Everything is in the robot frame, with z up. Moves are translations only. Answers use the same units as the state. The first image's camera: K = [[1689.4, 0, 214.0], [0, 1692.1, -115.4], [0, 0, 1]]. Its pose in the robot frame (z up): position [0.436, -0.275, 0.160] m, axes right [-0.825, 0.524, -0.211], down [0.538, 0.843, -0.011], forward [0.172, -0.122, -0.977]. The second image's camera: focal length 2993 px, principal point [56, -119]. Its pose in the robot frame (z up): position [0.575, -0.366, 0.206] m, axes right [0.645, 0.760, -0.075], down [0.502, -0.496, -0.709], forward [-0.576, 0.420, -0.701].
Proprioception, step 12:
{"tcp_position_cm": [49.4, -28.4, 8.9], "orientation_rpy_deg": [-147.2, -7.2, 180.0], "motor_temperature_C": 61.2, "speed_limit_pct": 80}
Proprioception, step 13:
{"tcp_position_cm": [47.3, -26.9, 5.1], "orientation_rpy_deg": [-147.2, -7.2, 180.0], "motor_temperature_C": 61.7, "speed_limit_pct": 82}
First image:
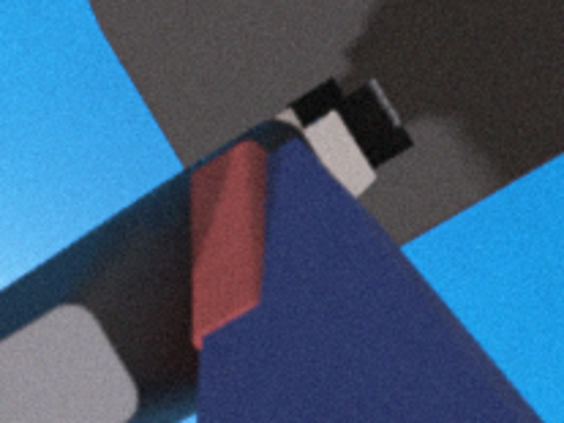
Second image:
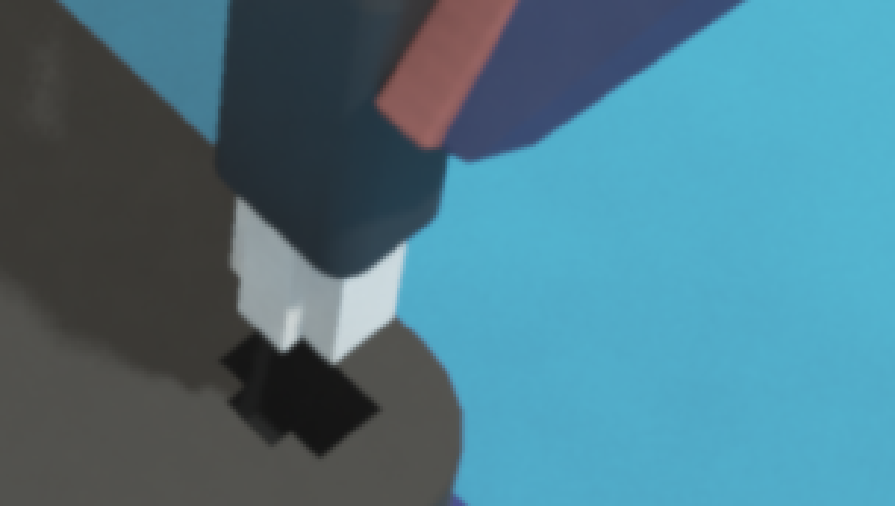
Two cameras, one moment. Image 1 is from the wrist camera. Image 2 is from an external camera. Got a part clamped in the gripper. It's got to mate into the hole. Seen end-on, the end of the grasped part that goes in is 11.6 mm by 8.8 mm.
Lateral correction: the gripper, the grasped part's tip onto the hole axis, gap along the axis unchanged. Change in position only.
[0.0, 0.0, 0.0]
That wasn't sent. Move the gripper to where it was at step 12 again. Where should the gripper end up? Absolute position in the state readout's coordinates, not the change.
[49.4, -28.4, 8.9]
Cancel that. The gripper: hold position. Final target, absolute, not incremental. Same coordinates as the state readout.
[47.3, -26.9, 5.1]
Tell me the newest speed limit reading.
82%
